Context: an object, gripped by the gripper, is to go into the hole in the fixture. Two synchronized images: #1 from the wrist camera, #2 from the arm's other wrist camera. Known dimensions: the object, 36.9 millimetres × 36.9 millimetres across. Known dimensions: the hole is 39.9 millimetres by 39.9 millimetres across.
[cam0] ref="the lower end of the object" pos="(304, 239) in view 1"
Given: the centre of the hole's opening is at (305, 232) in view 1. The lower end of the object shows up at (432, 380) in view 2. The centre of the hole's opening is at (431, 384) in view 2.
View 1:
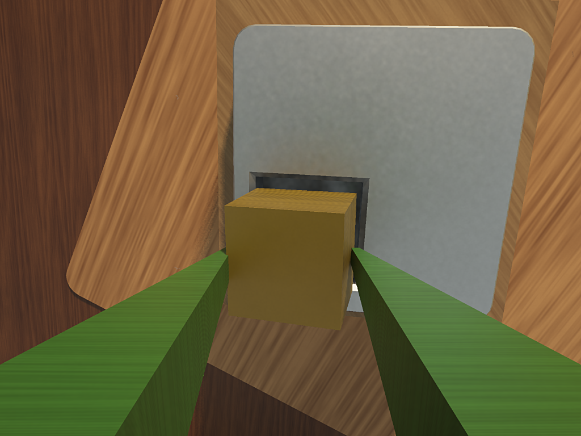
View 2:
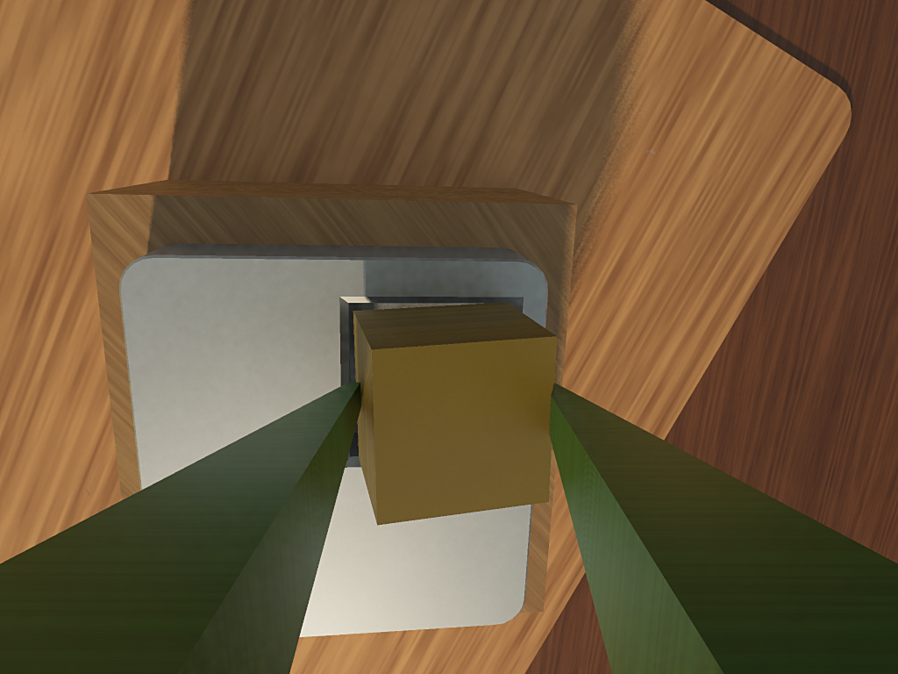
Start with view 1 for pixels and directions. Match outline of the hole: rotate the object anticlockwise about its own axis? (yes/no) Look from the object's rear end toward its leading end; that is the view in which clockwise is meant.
No
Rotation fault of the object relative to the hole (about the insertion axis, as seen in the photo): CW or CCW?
CCW
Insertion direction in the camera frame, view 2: [-0.13, -0.28, 0.95]
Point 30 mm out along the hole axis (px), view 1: (295, 260)
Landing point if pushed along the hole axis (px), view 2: (431, 377)
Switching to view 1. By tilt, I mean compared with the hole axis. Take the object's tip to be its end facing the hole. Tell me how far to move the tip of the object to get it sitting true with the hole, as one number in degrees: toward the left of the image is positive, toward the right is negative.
7°
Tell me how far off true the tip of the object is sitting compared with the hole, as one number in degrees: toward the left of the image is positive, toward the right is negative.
-7°
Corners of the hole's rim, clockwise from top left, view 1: (254, 177), (363, 183), (355, 286), (253, 277)
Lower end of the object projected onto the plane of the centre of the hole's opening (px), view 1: (305, 237)
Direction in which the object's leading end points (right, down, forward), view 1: [0.26, -0.24, 0.93]
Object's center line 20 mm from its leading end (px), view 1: (291, 256)
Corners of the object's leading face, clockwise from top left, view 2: (353, 310), (506, 302), (502, 442), (358, 458)
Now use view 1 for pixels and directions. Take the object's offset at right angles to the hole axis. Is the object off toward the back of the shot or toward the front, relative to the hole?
Toward the back
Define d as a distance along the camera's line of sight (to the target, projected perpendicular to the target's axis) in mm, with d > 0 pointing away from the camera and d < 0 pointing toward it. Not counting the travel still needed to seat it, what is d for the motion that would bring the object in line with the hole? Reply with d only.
-2
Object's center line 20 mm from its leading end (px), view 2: (453, 411)
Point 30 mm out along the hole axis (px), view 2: (446, 434)
